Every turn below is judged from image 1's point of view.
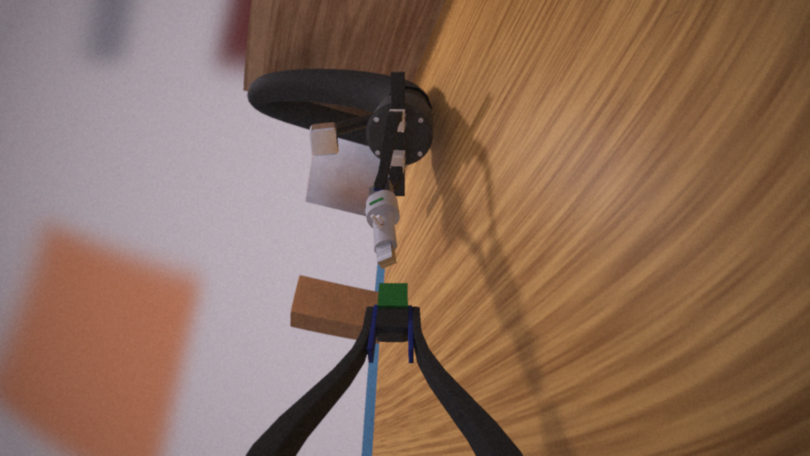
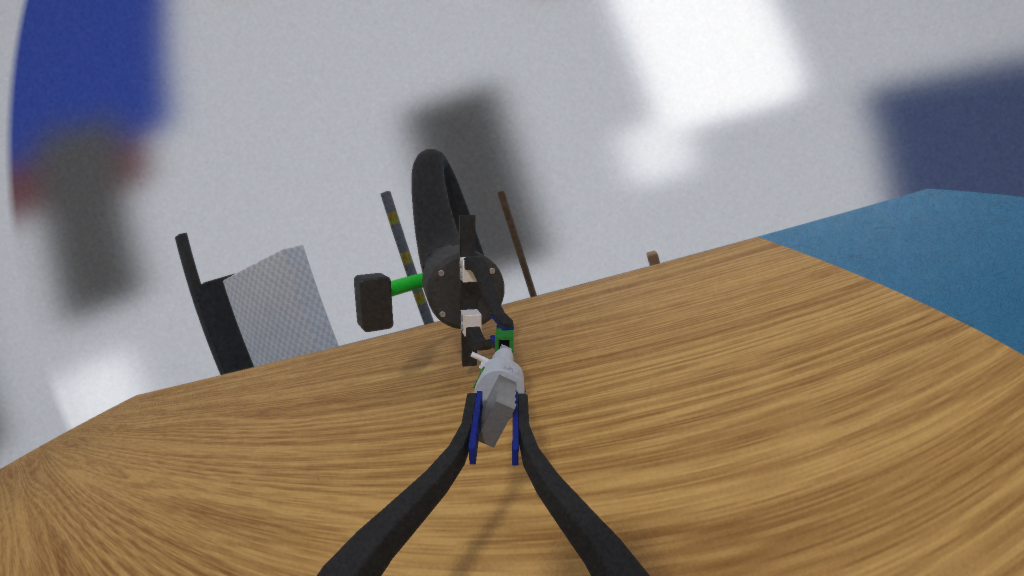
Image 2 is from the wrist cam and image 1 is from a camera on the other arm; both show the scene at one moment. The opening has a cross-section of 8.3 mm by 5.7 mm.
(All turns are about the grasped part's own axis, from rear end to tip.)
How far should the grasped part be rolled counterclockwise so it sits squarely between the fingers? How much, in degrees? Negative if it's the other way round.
-25.0
